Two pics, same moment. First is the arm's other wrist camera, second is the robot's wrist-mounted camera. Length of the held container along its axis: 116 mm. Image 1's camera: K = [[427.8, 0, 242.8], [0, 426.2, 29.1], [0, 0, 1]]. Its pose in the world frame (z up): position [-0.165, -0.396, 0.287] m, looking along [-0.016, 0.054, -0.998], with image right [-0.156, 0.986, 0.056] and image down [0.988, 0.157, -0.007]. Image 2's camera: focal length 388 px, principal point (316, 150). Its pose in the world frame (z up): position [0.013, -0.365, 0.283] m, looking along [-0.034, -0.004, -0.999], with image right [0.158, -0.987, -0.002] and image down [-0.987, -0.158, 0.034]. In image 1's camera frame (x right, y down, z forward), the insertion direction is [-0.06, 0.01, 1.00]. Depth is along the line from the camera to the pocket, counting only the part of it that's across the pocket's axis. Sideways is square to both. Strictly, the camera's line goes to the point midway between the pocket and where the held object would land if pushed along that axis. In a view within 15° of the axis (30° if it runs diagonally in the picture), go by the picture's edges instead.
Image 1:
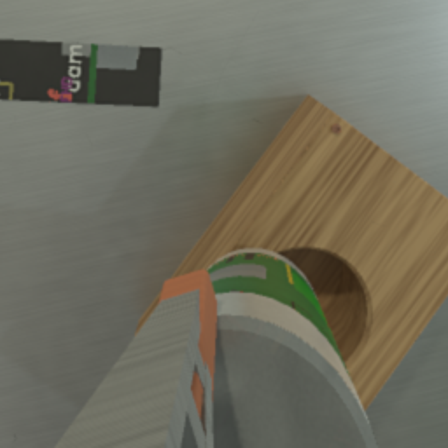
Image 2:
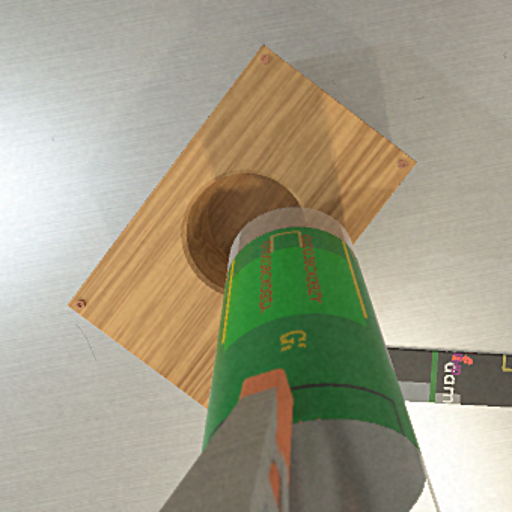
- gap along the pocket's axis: 13.5 mm

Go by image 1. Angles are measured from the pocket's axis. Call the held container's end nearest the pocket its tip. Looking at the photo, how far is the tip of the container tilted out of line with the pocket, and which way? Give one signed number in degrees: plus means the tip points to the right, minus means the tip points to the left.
2°
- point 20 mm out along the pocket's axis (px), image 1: (313, 348)
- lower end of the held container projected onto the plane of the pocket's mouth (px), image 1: (251, 302)
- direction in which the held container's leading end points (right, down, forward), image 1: [0.06, 0.36, 0.93]

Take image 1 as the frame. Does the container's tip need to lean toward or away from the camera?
It needs to lean toward the camera.
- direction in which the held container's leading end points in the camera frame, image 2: [-0.12, -0.38, 0.92]
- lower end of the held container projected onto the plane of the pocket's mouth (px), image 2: (293, 249)

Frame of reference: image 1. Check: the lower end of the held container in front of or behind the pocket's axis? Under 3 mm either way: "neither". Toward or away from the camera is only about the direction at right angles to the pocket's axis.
in front
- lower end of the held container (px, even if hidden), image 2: (292, 257)
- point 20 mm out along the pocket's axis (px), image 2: (237, 245)
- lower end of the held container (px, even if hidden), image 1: (254, 322)
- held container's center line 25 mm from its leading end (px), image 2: (295, 296)
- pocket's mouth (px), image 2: (246, 234)
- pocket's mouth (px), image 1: (303, 317)

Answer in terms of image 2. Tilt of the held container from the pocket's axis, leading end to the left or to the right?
left

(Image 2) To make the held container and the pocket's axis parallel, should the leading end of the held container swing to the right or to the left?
right
